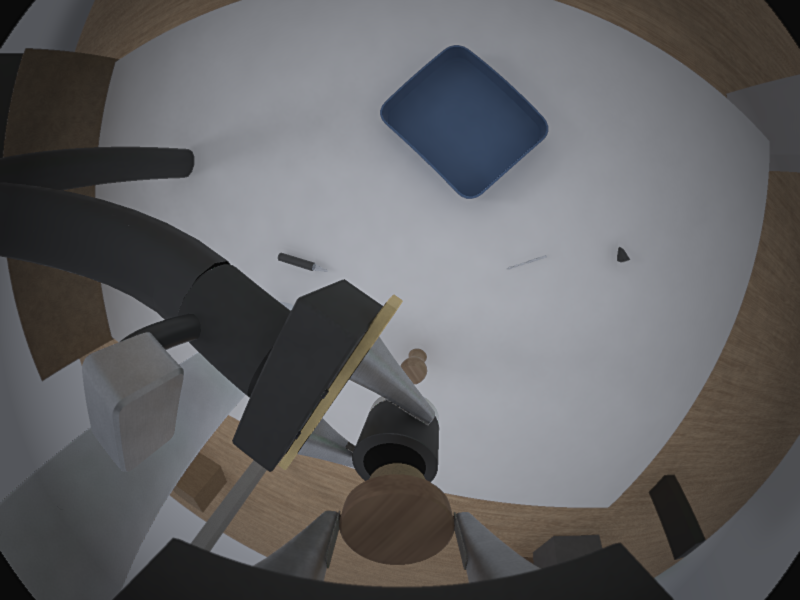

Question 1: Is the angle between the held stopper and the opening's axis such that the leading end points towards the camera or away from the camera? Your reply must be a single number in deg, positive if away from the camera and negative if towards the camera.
14
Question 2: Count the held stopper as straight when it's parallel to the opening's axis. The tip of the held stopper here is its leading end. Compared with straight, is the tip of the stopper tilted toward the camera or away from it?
The tip is tilted 14° away from the camera.
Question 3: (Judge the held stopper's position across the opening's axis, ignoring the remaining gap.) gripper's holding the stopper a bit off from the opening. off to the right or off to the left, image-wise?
to the right
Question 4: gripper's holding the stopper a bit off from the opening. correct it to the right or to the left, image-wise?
to the left
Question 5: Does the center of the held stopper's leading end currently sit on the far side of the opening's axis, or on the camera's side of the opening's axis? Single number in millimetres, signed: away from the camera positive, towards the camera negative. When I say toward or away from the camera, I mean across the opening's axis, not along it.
0
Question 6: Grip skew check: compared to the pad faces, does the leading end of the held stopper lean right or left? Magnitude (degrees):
0°
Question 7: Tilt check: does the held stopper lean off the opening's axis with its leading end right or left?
left
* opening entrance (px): [394, 466]
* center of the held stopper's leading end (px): [397, 486]
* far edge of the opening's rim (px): [390, 485]
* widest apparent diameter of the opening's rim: 63 px
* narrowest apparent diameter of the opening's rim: 42 px
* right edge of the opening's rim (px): [425, 471]
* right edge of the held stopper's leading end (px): [425, 489]
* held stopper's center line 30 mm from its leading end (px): [396, 528]
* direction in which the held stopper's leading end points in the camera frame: [0.00, 0.01, 1.00]
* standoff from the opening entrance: 14 mm
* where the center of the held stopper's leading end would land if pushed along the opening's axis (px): [400, 467]
